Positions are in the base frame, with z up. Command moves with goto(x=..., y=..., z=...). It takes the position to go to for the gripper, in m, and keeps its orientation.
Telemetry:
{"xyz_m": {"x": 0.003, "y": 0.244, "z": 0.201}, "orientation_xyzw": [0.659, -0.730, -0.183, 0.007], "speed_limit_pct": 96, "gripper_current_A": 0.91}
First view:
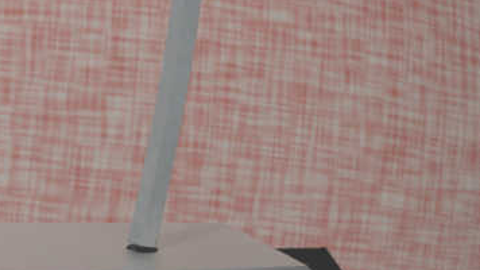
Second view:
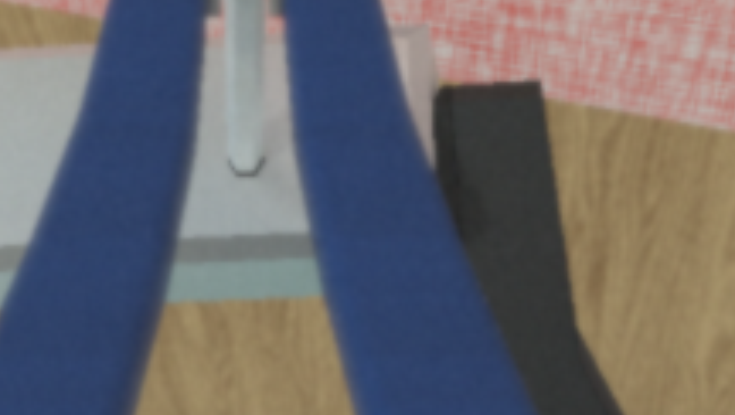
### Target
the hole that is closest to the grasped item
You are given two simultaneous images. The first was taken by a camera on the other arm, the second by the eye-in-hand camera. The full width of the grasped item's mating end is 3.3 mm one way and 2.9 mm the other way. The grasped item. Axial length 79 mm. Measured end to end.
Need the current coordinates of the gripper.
{"x": 0.003, "y": 0.244, "z": 0.201}
